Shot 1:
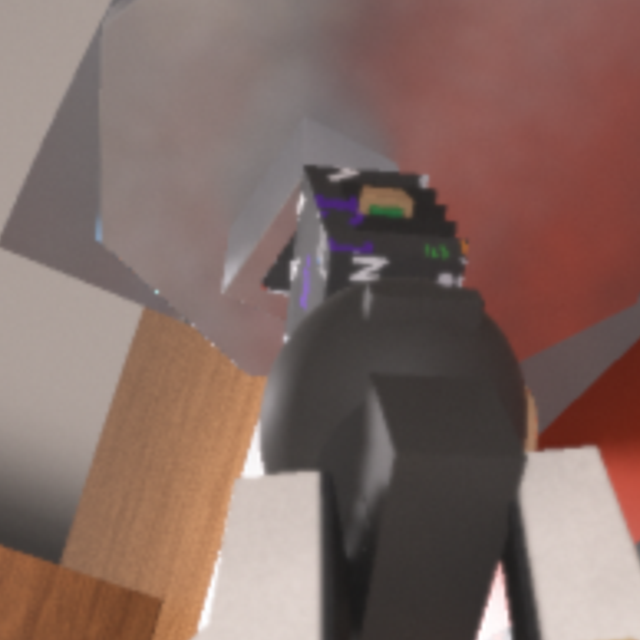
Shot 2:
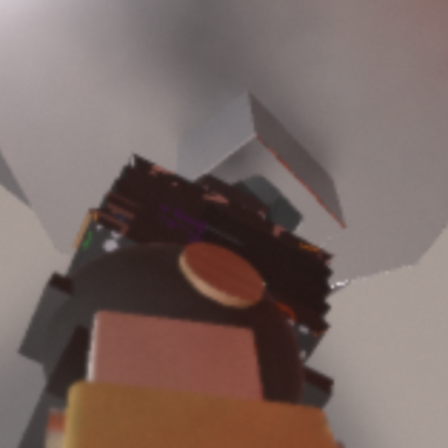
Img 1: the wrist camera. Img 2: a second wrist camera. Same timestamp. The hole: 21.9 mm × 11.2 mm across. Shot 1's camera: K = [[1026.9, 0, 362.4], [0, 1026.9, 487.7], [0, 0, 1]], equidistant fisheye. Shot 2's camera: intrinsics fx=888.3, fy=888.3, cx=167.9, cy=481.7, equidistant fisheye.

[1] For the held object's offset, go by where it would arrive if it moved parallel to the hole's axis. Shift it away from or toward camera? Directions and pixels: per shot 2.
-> Away

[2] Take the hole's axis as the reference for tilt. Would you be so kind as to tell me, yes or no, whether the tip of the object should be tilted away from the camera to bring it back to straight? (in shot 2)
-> No

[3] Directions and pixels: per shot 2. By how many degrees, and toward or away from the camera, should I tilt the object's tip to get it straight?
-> 11 degrees, toward the camera.

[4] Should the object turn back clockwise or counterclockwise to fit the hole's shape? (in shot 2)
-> clockwise

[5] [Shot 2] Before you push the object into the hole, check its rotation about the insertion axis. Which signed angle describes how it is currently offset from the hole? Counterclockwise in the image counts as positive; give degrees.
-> +23°

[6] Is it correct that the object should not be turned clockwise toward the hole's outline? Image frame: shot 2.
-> No

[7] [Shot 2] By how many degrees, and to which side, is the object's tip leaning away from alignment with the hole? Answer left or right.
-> 9 degrees, right

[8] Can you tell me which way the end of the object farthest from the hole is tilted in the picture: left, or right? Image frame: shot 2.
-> Left

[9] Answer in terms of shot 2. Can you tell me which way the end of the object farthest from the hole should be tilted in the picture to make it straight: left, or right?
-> Right

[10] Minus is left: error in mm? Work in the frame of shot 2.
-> -8.1 mm
